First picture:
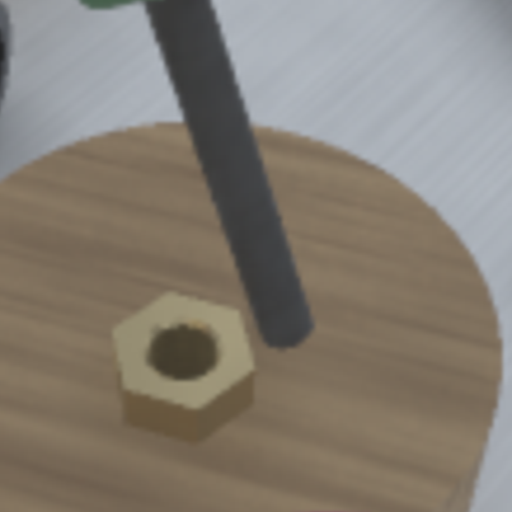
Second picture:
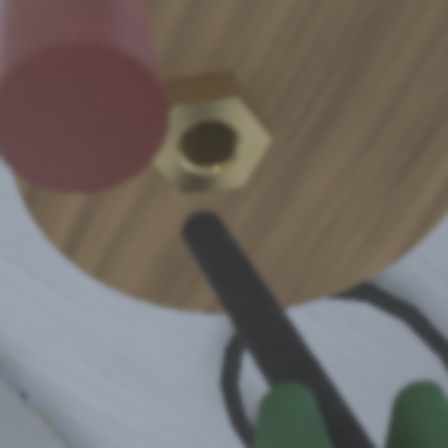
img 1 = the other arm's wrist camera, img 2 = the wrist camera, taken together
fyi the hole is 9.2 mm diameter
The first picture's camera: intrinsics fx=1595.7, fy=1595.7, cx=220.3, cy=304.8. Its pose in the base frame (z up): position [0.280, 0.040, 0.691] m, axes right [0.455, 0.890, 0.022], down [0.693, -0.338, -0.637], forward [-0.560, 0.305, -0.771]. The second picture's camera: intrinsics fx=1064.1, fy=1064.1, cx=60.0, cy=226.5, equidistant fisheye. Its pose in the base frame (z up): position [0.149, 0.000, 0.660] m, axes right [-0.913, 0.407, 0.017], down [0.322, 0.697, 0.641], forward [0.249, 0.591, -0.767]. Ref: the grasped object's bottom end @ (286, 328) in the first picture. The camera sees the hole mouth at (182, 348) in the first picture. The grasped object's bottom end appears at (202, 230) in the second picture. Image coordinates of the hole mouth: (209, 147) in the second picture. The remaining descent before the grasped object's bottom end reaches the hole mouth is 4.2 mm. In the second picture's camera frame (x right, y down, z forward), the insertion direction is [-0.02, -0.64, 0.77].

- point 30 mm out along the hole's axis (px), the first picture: (183, 190)
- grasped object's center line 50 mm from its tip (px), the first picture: (181, 12)
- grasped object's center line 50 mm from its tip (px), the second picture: (308, 397)
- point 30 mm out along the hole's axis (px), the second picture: (237, 277)
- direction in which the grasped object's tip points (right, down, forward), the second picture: [-0.14, -0.40, 0.91]
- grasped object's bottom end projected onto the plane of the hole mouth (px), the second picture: (199, 214)
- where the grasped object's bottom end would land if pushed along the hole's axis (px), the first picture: (285, 348)
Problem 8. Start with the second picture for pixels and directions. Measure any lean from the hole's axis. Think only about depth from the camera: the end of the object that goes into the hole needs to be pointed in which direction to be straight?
Toward the camera
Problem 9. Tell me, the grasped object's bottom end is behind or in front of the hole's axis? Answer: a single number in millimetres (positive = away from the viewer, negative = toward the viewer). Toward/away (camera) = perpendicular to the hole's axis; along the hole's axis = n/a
+13.0
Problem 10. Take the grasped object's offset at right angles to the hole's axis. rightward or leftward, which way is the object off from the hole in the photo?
leftward
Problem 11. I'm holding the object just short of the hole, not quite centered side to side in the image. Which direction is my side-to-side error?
Leftward.
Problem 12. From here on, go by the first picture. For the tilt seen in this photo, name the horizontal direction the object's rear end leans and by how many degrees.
Left, 16°
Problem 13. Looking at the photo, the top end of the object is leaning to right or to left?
left
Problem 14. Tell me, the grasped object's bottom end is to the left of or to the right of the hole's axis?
right
